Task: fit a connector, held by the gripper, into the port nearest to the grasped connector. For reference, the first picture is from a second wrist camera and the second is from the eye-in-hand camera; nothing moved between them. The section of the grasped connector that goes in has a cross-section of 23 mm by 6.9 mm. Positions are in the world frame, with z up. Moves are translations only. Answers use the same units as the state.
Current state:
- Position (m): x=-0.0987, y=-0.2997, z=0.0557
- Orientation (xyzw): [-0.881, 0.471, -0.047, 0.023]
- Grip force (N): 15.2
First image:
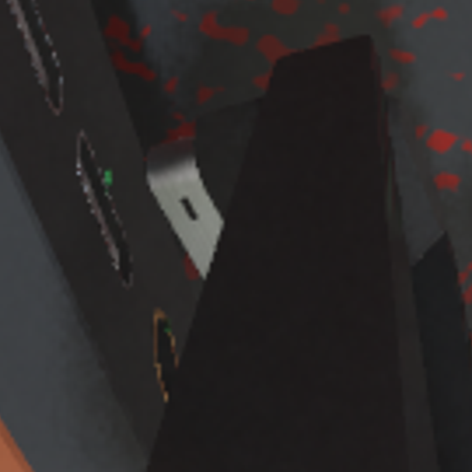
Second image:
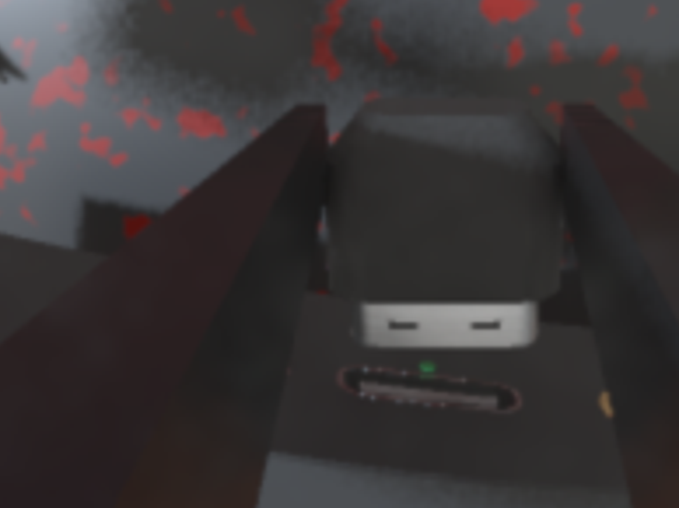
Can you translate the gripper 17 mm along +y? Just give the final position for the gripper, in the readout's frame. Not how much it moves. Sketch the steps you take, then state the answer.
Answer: Now at x=-0.0987, y=-0.2997, z=0.0557
Move by x=0.0000, y=0.0170, z=0.0000
x: -0.0987 + 0.0000 = -0.0987
y: -0.2997 + 0.0170 = -0.2827
z: 0.0557 + 0.0000 = 0.0557
=> x=-0.0987, y=-0.2827, z=0.0557
